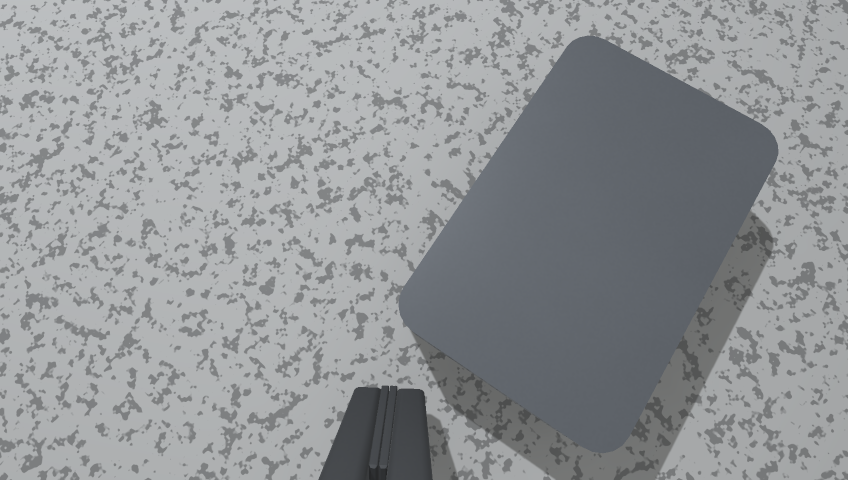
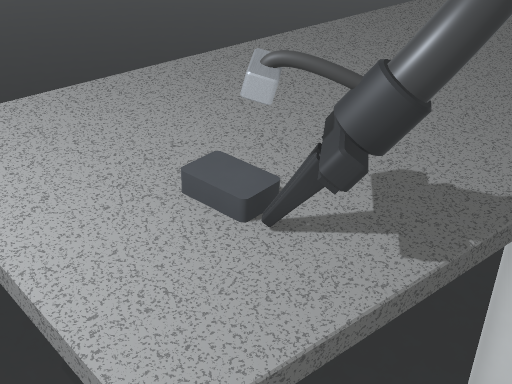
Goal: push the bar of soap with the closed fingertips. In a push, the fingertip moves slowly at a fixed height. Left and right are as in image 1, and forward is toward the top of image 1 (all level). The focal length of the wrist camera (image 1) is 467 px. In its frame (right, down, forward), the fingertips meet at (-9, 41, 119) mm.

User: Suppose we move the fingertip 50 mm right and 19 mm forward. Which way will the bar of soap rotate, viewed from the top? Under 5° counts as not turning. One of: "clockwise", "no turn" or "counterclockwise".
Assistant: counterclockwise
